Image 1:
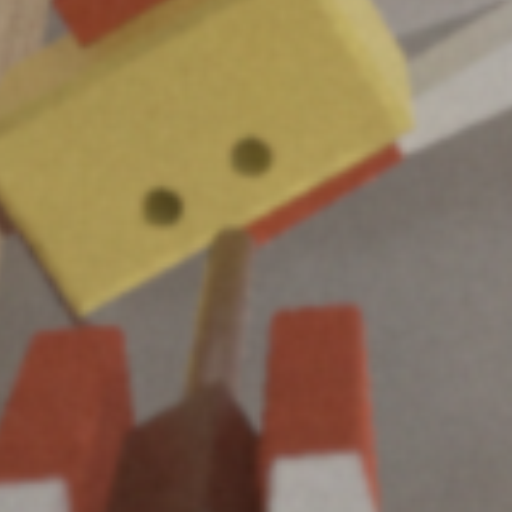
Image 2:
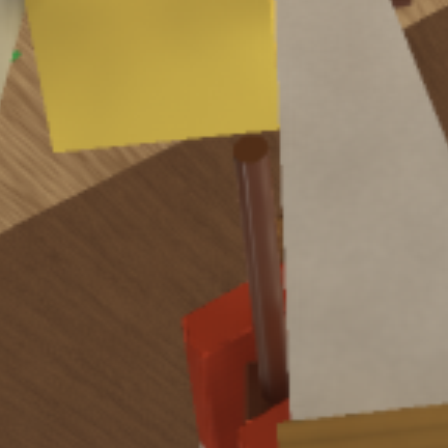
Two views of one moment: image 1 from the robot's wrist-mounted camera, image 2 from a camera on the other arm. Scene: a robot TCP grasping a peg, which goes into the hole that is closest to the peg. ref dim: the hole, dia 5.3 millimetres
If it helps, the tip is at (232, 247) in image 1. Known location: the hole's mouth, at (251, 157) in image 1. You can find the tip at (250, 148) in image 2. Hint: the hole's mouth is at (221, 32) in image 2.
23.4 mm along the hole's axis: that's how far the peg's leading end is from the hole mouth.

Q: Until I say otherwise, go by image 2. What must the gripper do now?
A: Move the peg 2.3 mm left and 2.3 mm toward the camera. Then guide it straight in.
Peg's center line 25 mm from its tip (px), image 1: (219, 336)
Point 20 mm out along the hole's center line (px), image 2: (234, 146)
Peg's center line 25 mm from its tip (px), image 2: (264, 274)
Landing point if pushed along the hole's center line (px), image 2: (236, 18)
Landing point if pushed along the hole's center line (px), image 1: (242, 181)
